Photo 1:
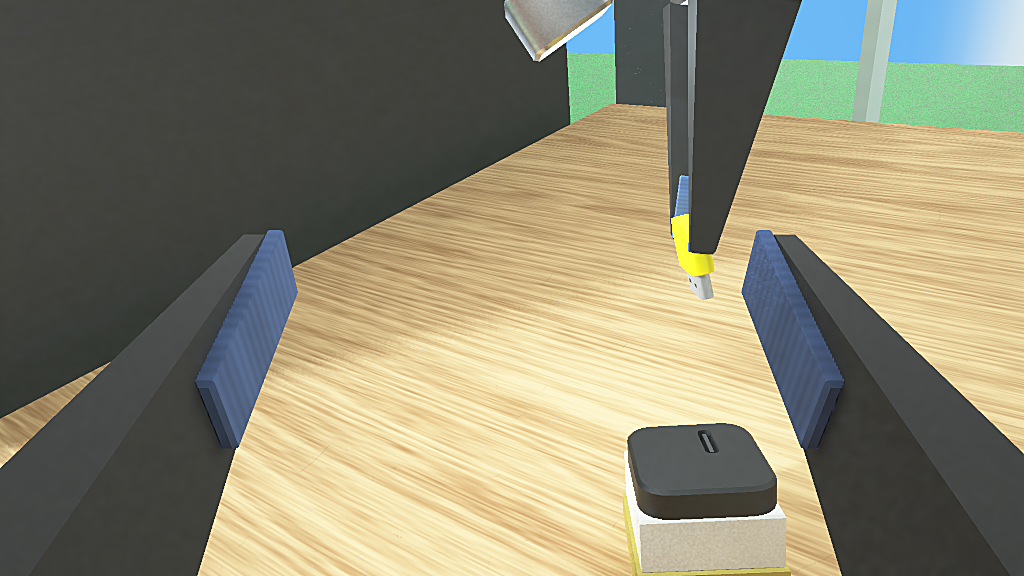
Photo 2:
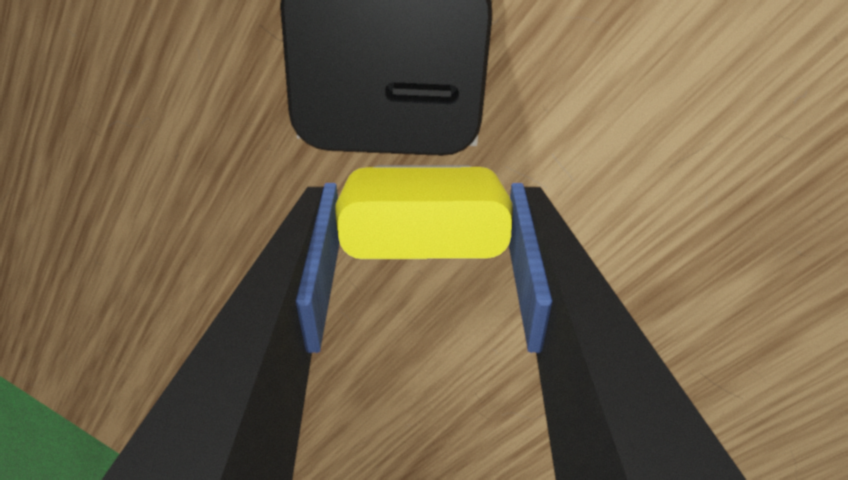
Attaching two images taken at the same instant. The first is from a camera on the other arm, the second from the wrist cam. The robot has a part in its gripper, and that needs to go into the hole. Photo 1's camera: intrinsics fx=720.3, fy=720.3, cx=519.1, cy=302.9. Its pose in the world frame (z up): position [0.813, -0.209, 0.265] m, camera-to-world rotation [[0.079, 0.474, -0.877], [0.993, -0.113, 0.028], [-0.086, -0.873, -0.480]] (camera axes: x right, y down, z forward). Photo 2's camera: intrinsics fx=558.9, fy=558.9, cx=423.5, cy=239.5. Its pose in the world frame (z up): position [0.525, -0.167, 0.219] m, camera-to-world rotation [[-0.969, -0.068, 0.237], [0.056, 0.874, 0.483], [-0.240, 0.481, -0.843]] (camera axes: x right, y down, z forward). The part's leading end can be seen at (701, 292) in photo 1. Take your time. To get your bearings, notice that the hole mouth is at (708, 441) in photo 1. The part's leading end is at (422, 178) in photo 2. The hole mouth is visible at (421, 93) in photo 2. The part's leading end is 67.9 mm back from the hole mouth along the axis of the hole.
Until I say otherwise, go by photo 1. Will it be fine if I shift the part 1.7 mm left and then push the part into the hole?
No. That move goes the wrong way. Tilt the part's back end 10° right, pivoting on its leading end. Roll it 3° clockwise, as seen from its back end. Move the part 1.7 mm right. Then push it straight in.
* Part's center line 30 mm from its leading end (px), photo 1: (687, 223)
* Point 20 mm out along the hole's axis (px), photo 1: (707, 399)
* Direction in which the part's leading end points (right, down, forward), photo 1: [0.26, 0.94, 0.23]
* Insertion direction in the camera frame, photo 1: [0.08, 0.96, 0.26]
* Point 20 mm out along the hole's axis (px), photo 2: (421, 113)
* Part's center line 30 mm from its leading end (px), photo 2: (424, 226)
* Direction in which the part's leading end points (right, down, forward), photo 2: [-0.02, -0.34, 0.94]
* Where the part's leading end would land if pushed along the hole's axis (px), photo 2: (422, 87)
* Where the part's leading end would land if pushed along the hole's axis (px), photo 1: (703, 441)
